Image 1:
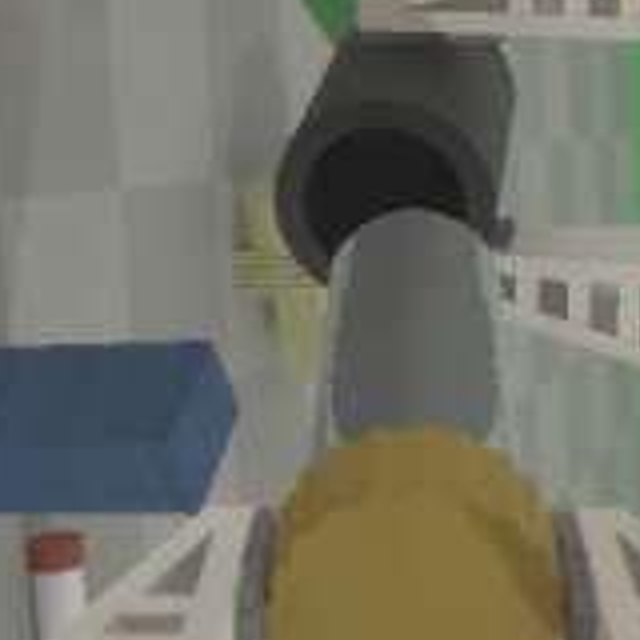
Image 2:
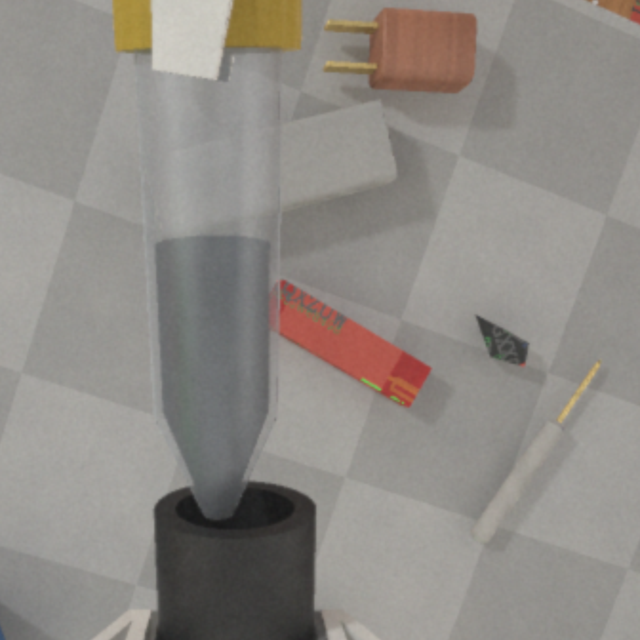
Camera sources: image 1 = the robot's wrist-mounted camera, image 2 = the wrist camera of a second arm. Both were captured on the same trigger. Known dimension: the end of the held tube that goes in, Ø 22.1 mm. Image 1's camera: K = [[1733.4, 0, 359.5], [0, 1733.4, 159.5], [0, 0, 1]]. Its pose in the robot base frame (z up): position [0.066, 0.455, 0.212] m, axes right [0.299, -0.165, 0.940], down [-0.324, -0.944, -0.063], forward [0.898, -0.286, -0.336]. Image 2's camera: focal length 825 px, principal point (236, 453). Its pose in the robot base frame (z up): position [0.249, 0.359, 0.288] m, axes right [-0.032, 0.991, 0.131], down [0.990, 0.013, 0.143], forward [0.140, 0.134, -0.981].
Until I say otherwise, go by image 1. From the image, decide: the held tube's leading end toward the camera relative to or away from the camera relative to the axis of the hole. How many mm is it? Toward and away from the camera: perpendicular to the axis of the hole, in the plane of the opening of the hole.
Away, 1.7 mm

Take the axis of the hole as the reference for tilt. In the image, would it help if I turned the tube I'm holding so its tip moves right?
Yes

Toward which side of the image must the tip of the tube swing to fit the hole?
Right

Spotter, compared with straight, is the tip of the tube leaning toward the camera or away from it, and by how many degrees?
Away from the camera, 1.9°

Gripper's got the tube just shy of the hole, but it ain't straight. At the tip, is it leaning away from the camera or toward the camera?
Away
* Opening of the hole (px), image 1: (383, 204)
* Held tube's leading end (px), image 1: (413, 227)
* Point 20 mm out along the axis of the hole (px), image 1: (363, 265)
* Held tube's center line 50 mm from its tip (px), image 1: (414, 406)
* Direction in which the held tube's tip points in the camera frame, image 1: [0.03, -0.37, 0.93]
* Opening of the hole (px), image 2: (235, 507)
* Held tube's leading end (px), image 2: (218, 512)
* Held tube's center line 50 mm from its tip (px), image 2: (212, 240)
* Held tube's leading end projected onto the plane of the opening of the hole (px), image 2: (218, 515)
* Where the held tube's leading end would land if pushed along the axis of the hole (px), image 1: (414, 225)

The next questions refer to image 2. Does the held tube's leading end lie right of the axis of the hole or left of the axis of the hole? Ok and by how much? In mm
Left, 3.2 mm

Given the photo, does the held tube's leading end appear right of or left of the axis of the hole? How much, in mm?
Left, 3.2 mm
